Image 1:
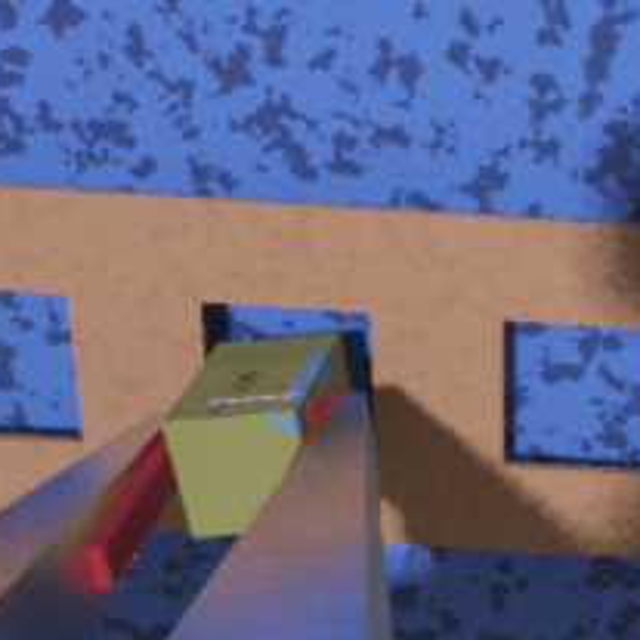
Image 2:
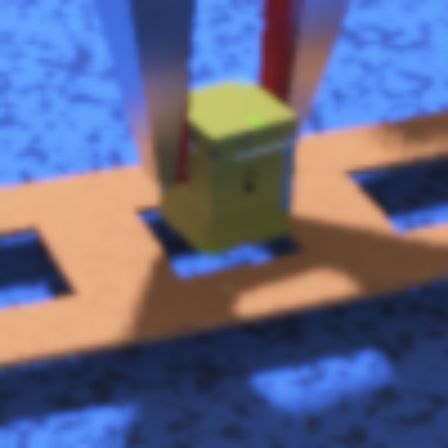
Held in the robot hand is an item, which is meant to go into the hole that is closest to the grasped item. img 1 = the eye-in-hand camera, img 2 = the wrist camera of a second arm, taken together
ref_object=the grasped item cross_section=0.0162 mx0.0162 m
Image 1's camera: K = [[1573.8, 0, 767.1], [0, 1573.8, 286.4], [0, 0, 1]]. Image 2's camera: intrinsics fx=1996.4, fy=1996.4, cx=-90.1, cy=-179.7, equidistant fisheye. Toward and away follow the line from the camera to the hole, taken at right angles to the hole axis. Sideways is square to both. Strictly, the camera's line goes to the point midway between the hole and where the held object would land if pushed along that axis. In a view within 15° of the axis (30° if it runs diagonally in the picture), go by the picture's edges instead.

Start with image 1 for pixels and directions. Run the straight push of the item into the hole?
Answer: Not yet. Turn the item 9 degrees clockwise, as seen from its rear end. Then slide it straight in.
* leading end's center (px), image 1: (291, 391)
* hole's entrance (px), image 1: (289, 382)
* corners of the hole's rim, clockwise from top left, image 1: (199, 302), (371, 312), (375, 459), (211, 450)
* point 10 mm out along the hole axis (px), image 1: (269, 418)
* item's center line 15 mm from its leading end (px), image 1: (260, 446)
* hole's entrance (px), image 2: (218, 230)
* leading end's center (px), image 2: (223, 224)
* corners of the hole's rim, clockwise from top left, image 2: (133, 209), (253, 187), (306, 252), (181, 276)
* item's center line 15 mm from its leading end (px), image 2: (227, 146)
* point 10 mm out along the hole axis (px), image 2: (221, 179)
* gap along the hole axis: 1.4 mm
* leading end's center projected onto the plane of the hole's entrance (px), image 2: (223, 231)
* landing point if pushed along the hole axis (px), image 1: (294, 386)
